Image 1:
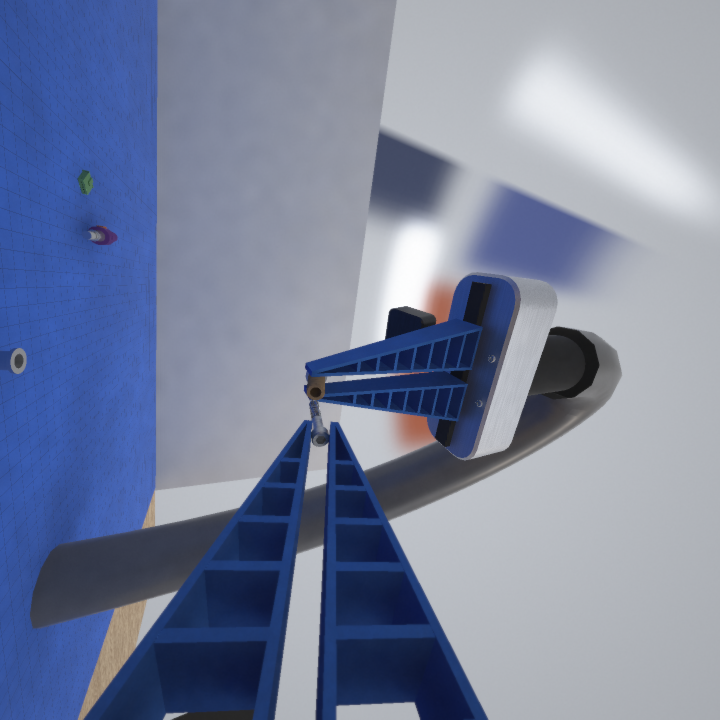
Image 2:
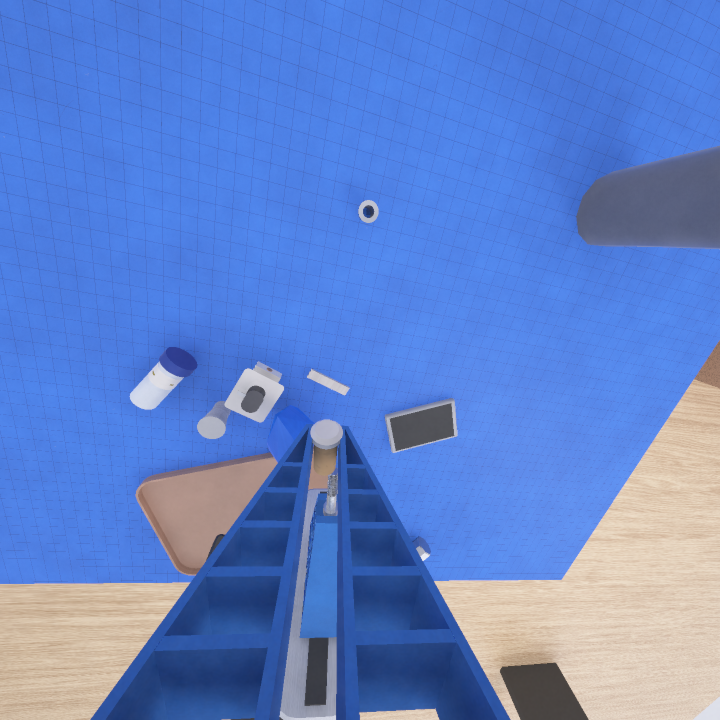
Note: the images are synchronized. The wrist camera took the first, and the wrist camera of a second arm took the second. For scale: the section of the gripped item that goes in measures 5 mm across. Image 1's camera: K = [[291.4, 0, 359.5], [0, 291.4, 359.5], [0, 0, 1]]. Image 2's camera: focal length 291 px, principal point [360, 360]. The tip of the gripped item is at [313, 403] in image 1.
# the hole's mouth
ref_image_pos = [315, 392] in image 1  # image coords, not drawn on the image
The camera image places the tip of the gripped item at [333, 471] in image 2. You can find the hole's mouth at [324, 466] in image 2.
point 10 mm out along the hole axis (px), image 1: [315, 401]
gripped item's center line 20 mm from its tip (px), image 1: [317, 425]
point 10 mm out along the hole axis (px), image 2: [323, 478]
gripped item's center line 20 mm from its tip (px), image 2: [331, 498]
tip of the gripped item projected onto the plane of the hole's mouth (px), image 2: [334, 465]
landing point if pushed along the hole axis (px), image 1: [314, 399]

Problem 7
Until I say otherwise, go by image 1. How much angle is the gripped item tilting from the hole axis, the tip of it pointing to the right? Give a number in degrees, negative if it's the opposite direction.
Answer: -7.2

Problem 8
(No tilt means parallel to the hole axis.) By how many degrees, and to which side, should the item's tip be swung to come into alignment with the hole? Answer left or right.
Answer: 7.2 degrees, right

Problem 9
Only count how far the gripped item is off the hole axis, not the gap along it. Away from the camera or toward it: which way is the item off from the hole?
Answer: away

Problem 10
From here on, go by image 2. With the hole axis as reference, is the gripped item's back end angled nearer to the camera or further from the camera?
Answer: nearer

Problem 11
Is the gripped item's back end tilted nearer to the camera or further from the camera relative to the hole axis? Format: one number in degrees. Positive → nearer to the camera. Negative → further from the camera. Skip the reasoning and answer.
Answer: 7.2

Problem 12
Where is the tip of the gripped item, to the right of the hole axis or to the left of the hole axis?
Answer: right

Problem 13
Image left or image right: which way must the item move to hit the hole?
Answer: Image left
